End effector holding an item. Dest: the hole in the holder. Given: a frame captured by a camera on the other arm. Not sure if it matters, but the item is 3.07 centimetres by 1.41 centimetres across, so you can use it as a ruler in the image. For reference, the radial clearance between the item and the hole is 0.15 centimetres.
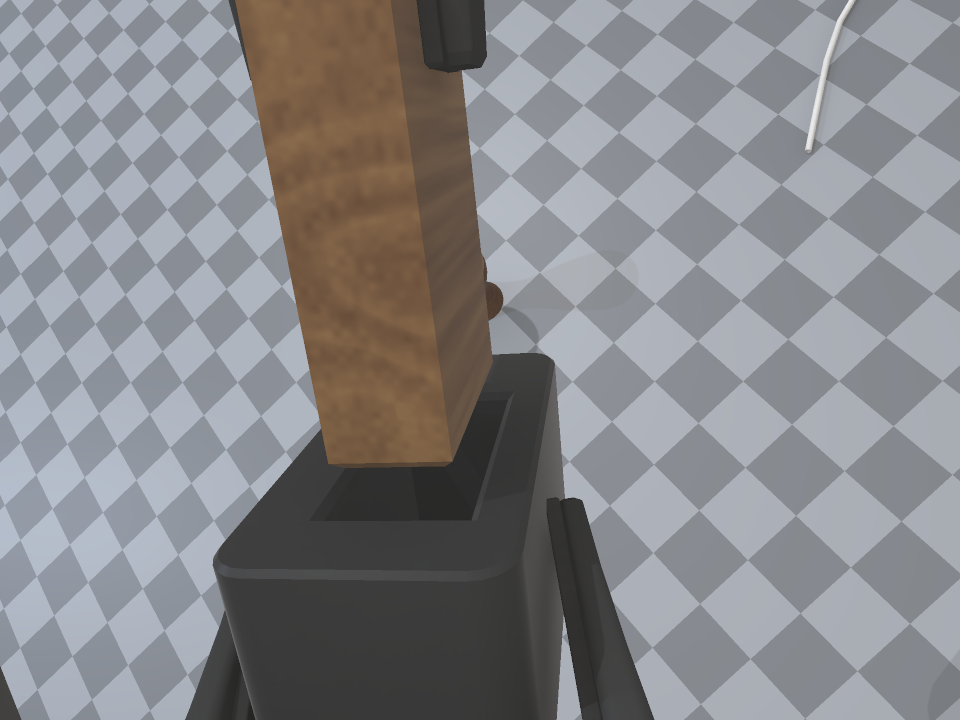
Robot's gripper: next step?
It's lined up and straight, so guide it straight in.
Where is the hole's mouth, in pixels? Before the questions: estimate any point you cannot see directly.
[428, 445]
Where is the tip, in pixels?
[423, 414]
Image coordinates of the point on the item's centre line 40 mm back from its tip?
[375, 85]
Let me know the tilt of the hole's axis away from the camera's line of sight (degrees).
64°
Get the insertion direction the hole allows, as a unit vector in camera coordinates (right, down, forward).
[0.11, 0.94, 0.33]
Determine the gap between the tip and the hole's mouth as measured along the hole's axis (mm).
4.5 mm
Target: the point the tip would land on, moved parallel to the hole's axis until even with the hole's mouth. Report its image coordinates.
[428, 445]
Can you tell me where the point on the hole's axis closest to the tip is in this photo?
[423, 414]
